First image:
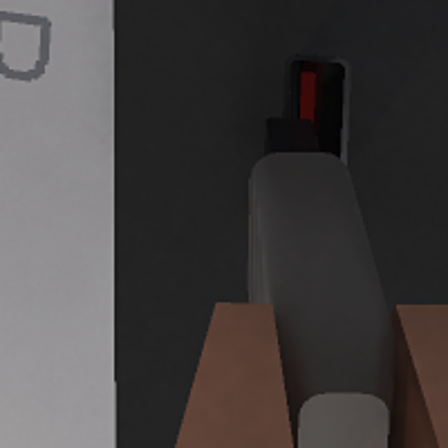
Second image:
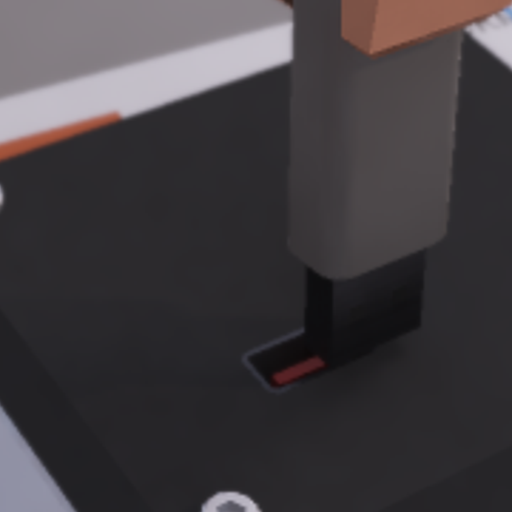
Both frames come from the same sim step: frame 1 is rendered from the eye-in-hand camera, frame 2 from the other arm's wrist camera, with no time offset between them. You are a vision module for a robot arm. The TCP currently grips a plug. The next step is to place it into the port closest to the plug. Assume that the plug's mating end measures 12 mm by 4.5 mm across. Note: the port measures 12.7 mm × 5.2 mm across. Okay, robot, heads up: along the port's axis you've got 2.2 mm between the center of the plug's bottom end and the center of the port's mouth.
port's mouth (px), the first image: (315,122)
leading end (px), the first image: (286,174)
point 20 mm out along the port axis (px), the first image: (297,210)
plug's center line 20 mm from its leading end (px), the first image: (305,272)
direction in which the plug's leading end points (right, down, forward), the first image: [0.01, -0.31, 0.95]
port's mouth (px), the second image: (309,352)
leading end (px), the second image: (362,337)
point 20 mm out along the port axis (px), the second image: (334,210)
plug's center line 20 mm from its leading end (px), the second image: (370,174)
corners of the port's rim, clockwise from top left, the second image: (245,358), (343,316), (373,347), (274,391)
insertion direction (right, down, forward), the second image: [-0.05, 0.76, 0.65]
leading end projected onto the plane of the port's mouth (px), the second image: (359,351)
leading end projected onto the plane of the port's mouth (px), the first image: (289,165)
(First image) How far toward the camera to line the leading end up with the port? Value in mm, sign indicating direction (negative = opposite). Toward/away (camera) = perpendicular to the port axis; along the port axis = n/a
5.1
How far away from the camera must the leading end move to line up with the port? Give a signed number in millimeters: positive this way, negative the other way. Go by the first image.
-5.1
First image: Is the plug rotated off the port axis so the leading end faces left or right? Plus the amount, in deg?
10 deg left
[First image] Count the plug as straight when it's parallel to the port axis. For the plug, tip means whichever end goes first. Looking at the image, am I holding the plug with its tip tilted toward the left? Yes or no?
Yes
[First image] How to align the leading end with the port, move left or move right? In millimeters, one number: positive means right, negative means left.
1.6
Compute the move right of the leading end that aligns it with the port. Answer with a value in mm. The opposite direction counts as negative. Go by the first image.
1.6
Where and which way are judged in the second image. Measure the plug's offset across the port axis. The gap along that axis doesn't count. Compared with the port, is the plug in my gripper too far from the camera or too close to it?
It's too far from the camera.
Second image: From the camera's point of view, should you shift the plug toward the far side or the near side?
The near side
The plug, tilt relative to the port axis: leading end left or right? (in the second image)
right
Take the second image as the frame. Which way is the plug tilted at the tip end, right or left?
Right
